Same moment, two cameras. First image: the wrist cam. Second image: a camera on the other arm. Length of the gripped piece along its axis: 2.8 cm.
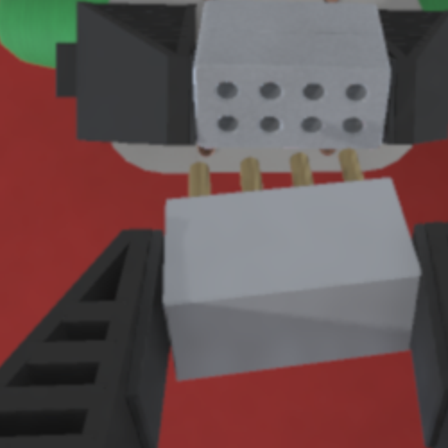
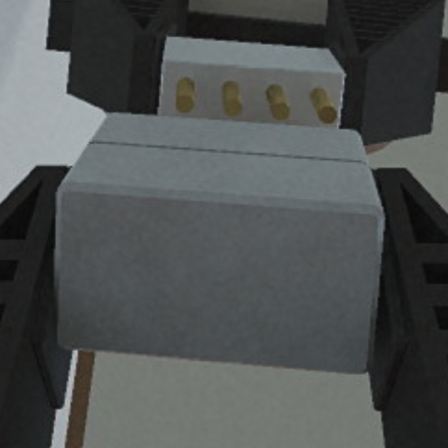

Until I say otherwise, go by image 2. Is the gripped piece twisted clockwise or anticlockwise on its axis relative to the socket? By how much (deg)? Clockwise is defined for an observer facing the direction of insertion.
Anticlockwise, 2°
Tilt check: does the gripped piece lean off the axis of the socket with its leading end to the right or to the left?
Right
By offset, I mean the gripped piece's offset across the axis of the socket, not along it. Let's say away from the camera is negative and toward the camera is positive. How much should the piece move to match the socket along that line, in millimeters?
-1.2 mm
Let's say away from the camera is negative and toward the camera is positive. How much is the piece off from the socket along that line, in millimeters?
+1.2 mm
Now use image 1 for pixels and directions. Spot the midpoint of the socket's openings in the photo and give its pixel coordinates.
(291, 109)
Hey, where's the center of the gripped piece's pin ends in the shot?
(274, 179)
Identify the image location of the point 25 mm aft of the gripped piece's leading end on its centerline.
(293, 309)
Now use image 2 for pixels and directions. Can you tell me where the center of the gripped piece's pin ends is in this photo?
(254, 132)
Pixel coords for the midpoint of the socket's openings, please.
(228, 188)
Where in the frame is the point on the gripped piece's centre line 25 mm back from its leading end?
(245, 87)
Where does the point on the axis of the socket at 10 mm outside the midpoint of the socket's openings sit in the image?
(232, 160)
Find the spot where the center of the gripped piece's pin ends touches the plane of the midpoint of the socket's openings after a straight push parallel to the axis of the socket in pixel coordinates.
(250, 182)
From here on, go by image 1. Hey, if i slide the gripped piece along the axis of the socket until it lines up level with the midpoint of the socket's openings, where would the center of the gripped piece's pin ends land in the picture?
(275, 105)
